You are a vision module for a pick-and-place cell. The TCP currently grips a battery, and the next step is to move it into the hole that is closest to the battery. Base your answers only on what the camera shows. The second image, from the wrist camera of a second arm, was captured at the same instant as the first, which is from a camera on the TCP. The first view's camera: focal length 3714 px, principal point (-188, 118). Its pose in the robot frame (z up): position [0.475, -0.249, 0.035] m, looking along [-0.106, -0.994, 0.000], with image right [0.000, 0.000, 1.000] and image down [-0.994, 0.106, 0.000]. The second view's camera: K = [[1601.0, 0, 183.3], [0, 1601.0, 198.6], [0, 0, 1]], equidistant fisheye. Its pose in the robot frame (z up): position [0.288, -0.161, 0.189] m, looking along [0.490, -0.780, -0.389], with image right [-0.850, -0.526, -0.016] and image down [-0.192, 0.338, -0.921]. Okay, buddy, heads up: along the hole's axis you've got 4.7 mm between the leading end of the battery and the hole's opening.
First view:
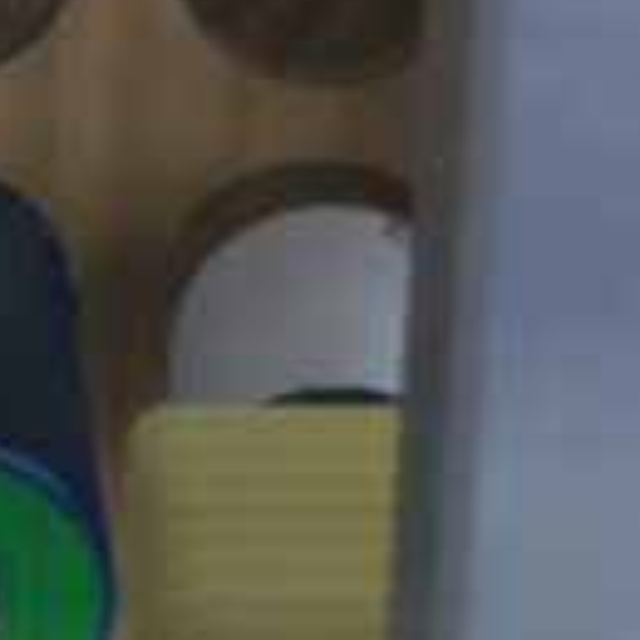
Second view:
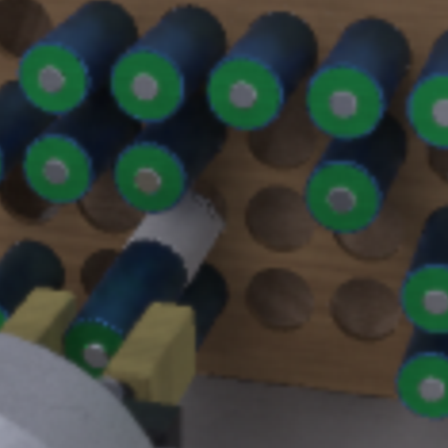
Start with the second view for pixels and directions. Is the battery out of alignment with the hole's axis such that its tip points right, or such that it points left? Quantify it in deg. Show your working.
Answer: Tip at (187, 218)
50 mm back along its center line: (97, 353)
If it were straight, that would be at (106, 328)
The difference has a component of 10.4 px left
At about 5.37 px/mm, that's 10.4 / 5.37 = 1.9 mm
Its back end leans asin(1.9 / 50) = 2° that way, so its tip points right
So: right, 2°

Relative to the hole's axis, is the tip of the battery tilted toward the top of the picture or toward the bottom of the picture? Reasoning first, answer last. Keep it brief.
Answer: Tip at (187, 218)
50 mm back along its center line: (97, 353)
If it were straight, that would be at (106, 328)
The difference has a component of 28.1 px toward the bottom of the picture
At about 4.96 px/mm, that's 28.1 / 4.96 = 5.7 mm
Its back end leans asin(5.7 / 50) = 7° that way, so its tip points toward the top of the picture
So: up

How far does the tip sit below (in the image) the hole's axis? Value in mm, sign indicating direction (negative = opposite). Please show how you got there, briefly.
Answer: Tip at (187, 218), hole at (193, 210)
Gap along the axis ≈ 4.7 mm
Pushed straight in, it lands at (194, 209)
Its miss has a component of 1.2 px toward the top of the picture
Scale that way ≈ 4.45 px/mm
Offset = 1.2 / 4.45 = 0.3 mm
So: -0.3
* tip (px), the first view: (331, 353)
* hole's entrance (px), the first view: (312, 309)
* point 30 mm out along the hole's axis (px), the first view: (409, 626)
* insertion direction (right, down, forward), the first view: [0.00, -0.36, 0.93]
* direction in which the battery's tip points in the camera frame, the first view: [0.11, -0.32, 0.94]
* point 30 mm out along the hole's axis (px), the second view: (149, 271)
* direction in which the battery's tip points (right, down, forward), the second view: [0.32, -0.47, 0.82]
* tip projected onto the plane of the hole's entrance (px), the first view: (317, 310)
